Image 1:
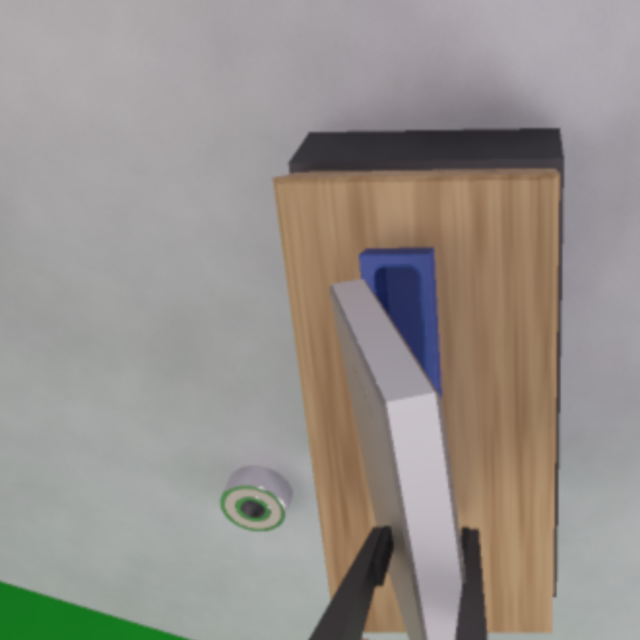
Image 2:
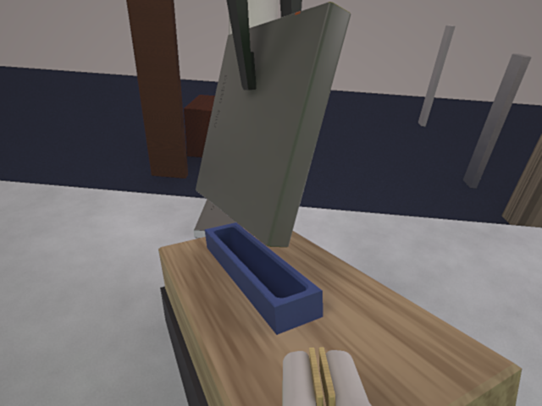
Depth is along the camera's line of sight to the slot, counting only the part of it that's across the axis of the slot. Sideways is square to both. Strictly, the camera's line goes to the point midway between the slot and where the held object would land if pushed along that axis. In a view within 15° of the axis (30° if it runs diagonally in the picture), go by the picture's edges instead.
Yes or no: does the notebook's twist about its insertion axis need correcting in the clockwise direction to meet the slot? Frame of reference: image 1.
Yes

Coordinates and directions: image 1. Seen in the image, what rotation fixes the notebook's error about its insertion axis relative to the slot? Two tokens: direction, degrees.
clockwise 4

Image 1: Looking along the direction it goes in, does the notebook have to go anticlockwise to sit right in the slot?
No

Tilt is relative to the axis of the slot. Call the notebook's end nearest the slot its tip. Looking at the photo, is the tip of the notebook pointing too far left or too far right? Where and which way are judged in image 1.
It's pointing too far left.

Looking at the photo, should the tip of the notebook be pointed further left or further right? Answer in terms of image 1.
It should be pointed further right.

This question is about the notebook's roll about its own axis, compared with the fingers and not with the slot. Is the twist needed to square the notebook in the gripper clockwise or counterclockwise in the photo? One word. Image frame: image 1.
clockwise

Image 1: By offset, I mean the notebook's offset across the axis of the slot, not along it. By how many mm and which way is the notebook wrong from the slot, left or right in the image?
6.3 mm left

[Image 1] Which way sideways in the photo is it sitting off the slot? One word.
left
